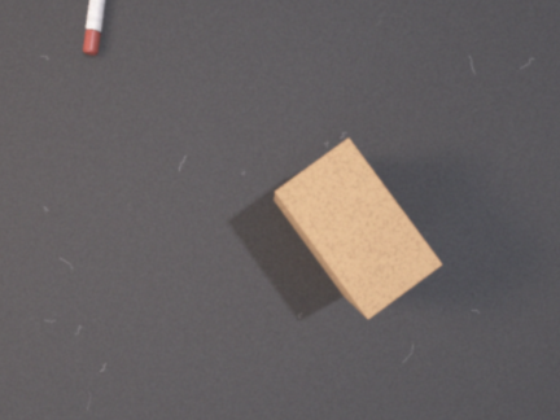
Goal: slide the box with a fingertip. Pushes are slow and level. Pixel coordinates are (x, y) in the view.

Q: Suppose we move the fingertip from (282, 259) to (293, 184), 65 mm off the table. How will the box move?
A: It slides, and turns clockwise by about 20° (seen from above).
